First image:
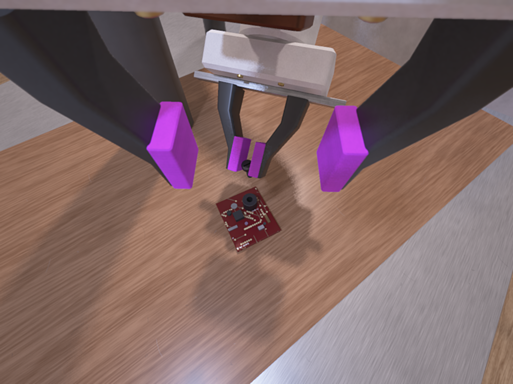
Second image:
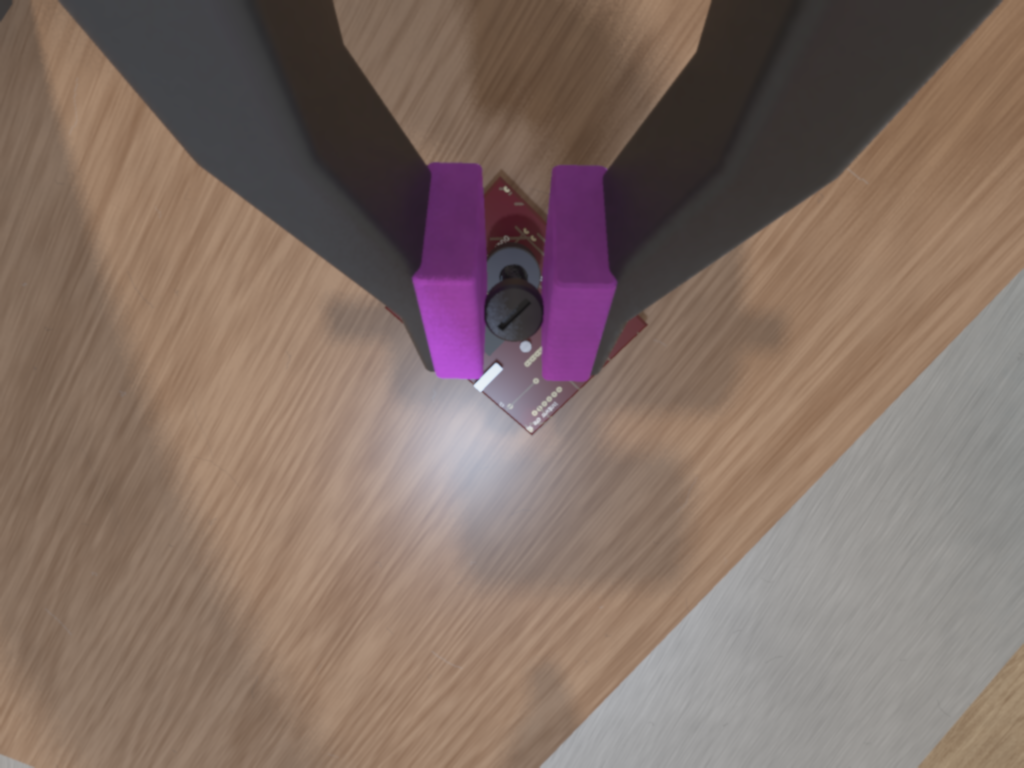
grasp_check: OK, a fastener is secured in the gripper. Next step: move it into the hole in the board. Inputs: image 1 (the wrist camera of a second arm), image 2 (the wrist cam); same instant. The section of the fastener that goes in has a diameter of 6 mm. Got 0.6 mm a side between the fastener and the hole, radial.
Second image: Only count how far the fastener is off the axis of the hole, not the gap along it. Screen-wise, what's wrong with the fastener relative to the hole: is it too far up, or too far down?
It's too far up on the screen.
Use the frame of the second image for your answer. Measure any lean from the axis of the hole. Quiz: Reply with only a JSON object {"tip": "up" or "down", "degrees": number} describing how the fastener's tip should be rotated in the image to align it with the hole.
{"tip": "down", "degrees": 9}
